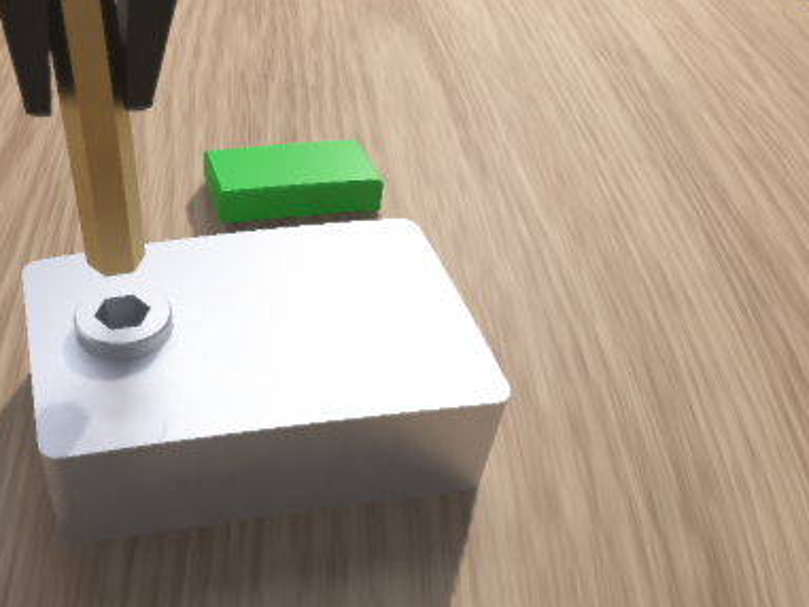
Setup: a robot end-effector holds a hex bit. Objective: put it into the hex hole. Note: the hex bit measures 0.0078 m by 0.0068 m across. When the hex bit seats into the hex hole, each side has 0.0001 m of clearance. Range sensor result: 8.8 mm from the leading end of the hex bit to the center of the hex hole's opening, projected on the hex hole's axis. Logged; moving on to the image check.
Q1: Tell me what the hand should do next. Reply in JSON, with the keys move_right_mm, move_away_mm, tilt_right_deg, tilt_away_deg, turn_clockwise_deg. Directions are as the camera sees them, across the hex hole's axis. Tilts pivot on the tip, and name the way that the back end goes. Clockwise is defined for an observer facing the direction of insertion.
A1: {"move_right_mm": 0.0, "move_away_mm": 0.0, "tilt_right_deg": 0, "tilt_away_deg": 0, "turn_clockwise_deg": 0}
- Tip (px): (116, 261)
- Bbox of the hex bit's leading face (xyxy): [92, 248, 140, 276]
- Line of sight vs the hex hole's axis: 50 deg
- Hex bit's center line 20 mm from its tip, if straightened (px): (99, 131)
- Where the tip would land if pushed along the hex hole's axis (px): (122, 311)
